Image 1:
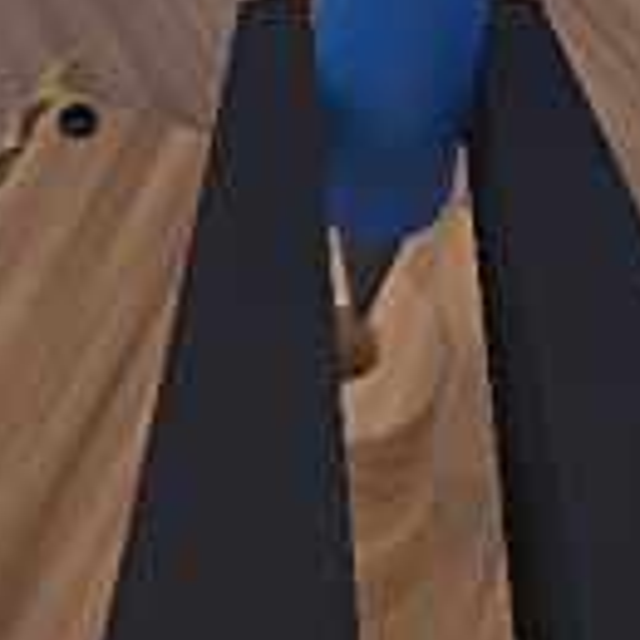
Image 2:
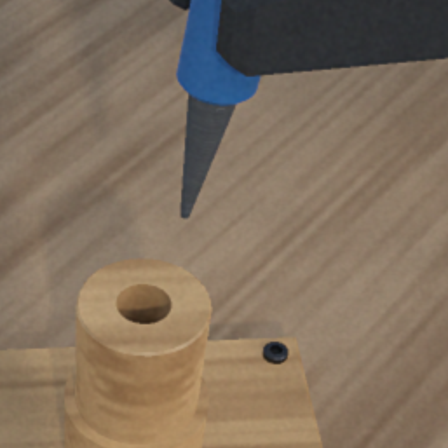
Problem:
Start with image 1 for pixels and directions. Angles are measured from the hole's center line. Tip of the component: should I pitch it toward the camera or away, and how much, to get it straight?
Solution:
Toward, 6°
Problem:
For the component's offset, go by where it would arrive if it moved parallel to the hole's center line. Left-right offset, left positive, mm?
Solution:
-2 mm
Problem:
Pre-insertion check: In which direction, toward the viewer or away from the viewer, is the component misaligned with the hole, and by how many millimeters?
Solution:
Toward the viewer, 6 mm
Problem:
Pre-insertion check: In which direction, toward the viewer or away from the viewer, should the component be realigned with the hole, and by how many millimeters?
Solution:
Away from the viewer, 6 mm
